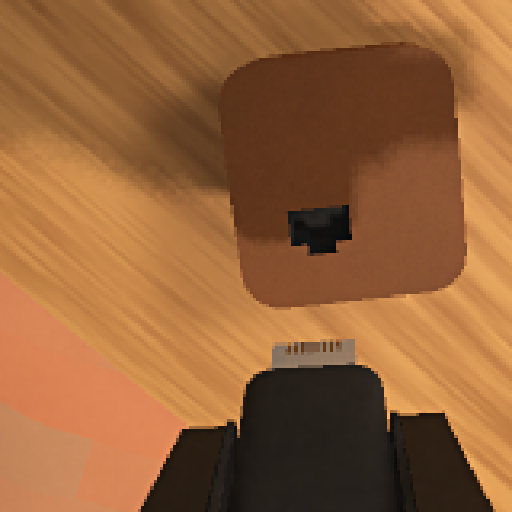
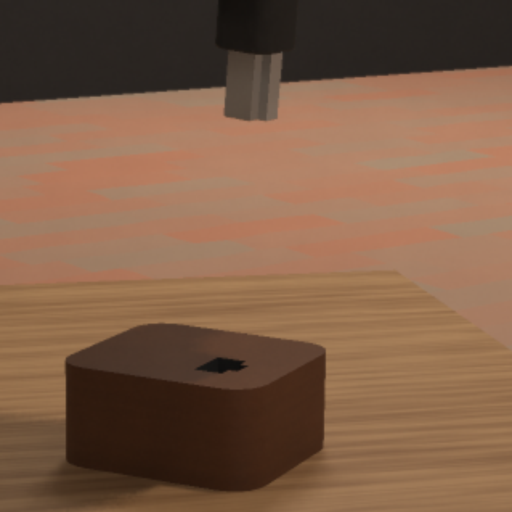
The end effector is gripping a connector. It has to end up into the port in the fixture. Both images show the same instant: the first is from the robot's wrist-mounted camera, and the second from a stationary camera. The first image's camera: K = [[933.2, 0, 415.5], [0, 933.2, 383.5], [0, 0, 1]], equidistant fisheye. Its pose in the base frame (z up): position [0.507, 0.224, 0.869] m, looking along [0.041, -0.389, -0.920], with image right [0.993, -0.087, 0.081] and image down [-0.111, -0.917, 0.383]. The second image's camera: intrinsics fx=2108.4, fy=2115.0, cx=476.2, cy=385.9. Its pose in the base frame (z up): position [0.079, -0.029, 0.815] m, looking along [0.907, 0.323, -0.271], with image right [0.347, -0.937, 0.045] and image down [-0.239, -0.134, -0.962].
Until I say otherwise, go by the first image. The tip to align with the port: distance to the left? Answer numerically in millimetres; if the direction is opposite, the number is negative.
0
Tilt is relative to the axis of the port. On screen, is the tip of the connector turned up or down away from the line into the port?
up
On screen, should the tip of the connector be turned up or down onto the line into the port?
down
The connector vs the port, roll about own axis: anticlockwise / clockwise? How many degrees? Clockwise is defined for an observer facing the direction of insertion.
clockwise, 3°
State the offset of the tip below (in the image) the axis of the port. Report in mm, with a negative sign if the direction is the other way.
7
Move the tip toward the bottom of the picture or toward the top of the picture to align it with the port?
up
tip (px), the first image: (315, 362)
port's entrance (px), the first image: (319, 225)
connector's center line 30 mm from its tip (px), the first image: (315, 471)
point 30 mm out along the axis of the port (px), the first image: (316, 265)
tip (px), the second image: (249, 116)
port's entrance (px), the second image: (220, 365)
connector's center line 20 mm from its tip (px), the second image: (256, 25)
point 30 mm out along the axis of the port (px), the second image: (221, 236)
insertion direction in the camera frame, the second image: [-0.04, 0.96, 0.27]
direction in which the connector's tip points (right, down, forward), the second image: [-0.11, 0.95, 0.28]
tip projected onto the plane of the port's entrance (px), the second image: (245, 369)
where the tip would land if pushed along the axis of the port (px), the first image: (321, 258)
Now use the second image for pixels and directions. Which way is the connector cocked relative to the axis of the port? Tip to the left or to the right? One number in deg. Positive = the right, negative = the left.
-4
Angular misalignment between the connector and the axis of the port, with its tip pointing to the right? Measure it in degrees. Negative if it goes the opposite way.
-4
